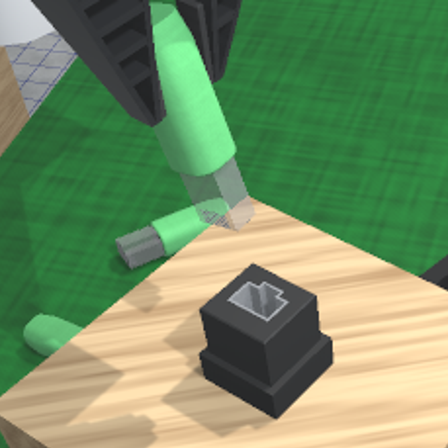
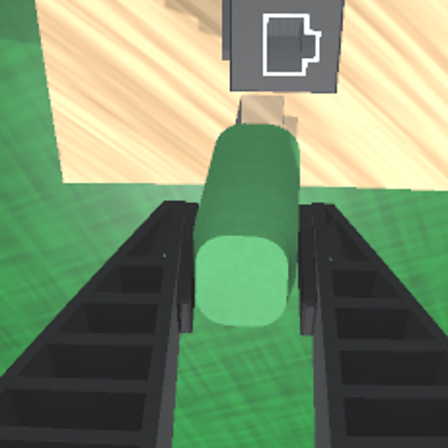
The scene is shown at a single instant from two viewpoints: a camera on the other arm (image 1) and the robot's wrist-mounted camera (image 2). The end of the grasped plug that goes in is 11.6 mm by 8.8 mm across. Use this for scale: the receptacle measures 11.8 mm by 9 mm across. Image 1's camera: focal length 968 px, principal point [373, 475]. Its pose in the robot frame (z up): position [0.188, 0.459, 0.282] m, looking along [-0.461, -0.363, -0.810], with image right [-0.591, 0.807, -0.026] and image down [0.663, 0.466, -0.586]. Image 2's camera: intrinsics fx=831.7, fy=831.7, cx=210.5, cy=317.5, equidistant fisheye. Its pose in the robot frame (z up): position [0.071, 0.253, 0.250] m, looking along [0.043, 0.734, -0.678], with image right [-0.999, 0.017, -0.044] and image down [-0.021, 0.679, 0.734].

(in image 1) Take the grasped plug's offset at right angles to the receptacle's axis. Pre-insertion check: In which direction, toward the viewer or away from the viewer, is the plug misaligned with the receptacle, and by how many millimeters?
Toward the viewer, 2.8 mm
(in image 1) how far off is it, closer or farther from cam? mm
closer, 2.8 mm
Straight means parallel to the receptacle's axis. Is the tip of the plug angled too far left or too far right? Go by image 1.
Too far right
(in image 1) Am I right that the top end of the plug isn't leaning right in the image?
Yes
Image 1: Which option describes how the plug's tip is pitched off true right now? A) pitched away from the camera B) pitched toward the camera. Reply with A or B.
B
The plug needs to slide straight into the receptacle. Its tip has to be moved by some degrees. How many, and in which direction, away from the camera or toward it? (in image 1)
7 degrees, away from the camera.
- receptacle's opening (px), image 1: [257, 301]
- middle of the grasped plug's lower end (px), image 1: [228, 218]
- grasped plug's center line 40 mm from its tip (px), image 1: [156, 46]
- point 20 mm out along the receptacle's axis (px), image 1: [247, 238]
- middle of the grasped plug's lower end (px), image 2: [262, 129]
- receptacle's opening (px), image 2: [285, 45]
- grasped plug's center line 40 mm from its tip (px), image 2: [245, 255]
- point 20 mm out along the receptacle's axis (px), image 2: [288, 102]
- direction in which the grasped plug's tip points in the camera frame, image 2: [0.10, -0.56, 0.82]
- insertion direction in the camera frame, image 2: [0.04, -0.73, 0.68]
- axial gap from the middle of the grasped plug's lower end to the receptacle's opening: 28.6 mm
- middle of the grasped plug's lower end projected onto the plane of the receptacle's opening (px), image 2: [261, 43]
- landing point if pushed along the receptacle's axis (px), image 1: [245, 311]
